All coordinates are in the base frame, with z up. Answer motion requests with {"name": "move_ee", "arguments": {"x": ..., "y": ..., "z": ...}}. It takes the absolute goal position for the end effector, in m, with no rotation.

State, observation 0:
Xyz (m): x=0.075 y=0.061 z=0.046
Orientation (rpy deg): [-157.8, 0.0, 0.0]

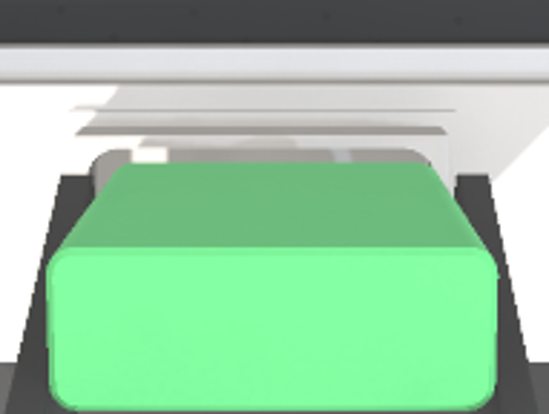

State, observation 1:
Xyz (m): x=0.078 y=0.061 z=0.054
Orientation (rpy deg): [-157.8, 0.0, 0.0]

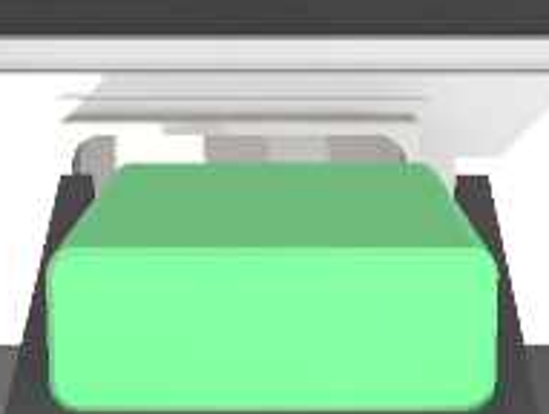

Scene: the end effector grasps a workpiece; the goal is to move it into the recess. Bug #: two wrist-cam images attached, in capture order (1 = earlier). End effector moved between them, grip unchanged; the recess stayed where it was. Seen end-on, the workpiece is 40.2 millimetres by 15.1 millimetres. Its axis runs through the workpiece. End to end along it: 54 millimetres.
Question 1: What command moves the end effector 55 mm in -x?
{"name": "move_ee", "arguments": {"x": 0.023, "y": 0.061, "z": 0.054}}
